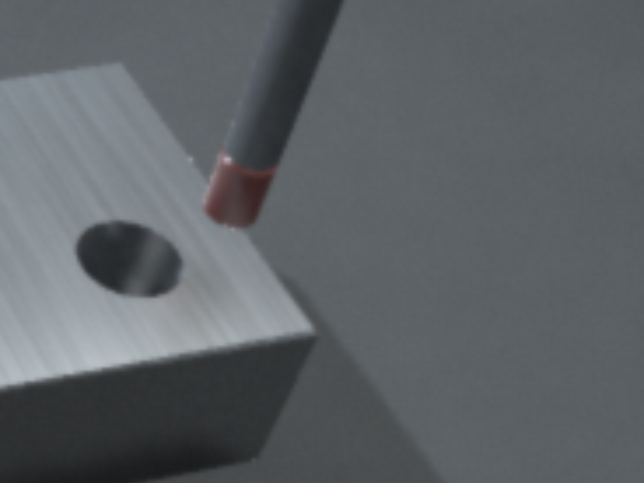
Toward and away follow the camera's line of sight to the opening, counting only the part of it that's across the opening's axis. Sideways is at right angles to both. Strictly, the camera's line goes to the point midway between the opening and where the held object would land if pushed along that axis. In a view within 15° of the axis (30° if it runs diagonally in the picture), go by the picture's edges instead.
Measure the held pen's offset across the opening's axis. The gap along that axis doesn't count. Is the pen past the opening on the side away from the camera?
Yes
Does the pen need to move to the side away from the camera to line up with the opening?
No
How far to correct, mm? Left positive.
10.5 mm
